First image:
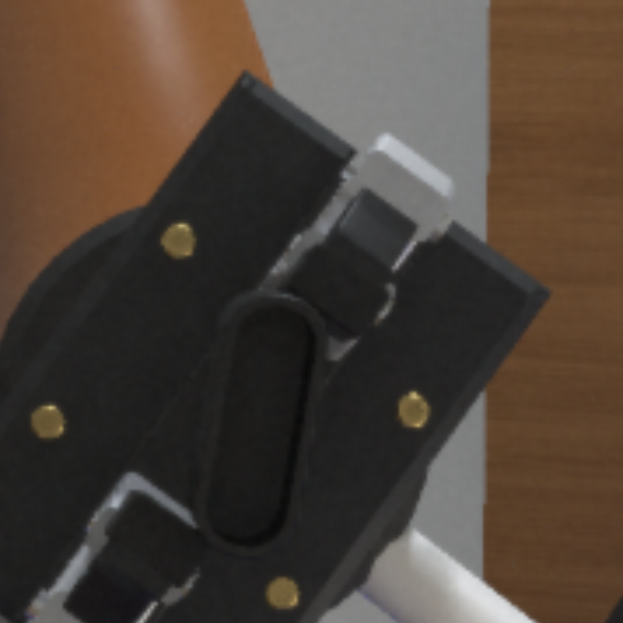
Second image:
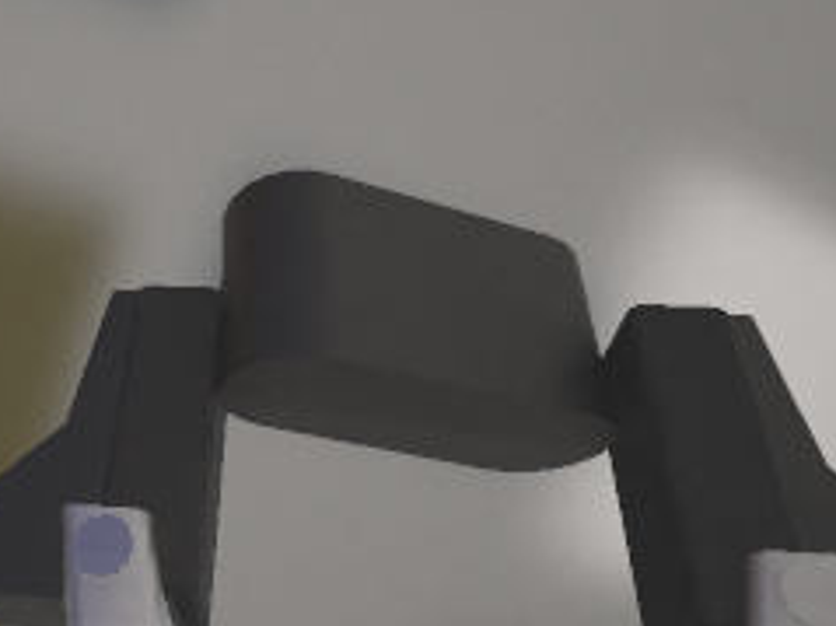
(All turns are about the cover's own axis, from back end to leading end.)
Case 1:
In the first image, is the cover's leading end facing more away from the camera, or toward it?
Toward

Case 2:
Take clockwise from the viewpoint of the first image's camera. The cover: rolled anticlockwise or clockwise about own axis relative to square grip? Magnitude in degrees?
26° anticlockwise

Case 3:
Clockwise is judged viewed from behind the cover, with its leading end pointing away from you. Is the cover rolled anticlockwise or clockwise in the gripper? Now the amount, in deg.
26° clockwise

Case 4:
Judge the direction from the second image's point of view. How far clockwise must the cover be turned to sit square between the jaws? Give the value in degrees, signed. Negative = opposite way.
-26
